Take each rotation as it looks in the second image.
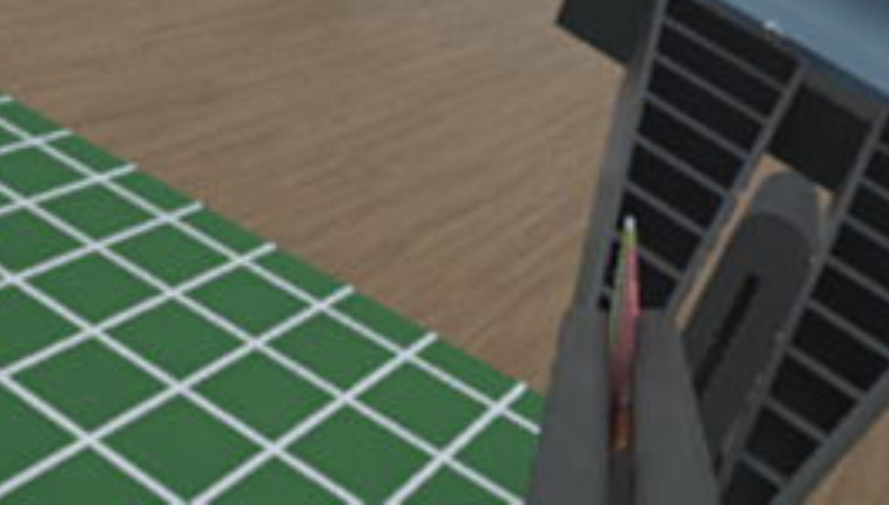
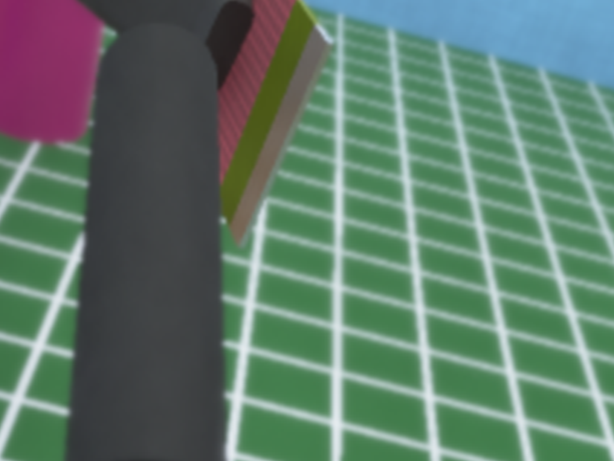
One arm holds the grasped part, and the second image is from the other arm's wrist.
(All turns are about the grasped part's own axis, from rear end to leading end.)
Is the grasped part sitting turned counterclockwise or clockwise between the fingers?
counterclockwise
